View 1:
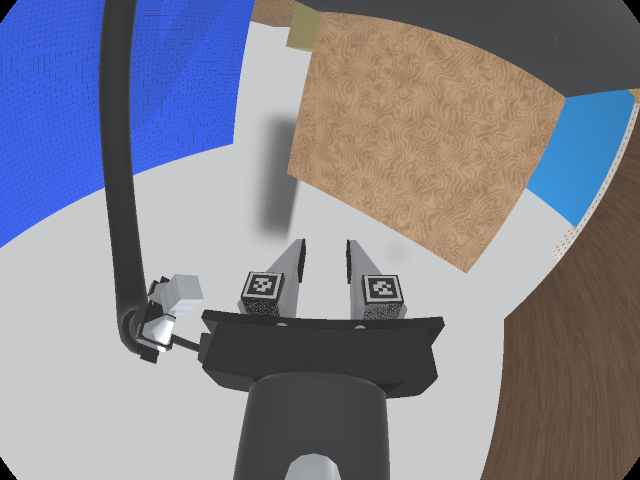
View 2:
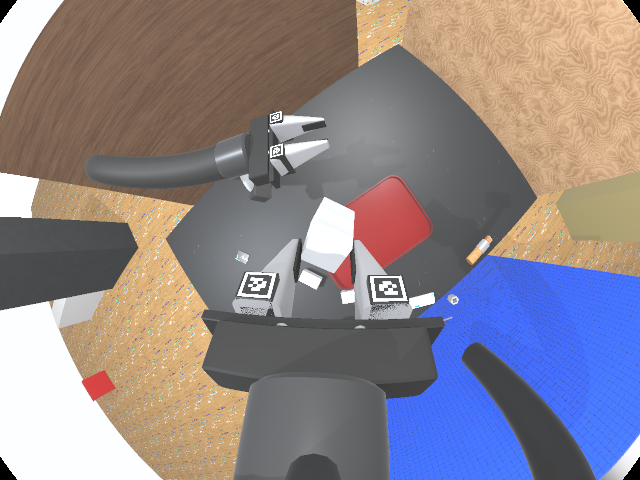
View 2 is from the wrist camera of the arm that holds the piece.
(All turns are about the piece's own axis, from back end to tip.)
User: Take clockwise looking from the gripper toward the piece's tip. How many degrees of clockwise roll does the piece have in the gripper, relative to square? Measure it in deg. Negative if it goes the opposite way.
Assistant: +25
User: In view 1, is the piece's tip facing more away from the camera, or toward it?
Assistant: Toward
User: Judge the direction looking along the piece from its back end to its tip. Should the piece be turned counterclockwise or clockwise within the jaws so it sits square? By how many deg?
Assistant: 25 degrees counterclockwise
